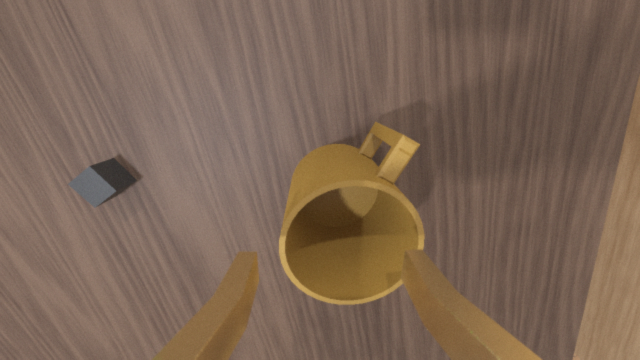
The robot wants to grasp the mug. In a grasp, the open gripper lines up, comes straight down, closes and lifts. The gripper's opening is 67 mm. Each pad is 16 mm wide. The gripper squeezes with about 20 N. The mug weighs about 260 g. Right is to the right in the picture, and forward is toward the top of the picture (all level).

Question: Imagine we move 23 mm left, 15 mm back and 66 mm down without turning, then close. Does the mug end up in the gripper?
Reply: Yes.

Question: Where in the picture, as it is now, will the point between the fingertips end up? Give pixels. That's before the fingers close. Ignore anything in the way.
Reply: (292, 223)

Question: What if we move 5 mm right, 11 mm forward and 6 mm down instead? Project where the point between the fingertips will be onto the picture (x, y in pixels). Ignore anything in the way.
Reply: (341, 237)

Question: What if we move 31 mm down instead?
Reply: (327, 230)

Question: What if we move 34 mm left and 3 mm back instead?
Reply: (257, 271)

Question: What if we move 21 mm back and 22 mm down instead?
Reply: (327, 270)
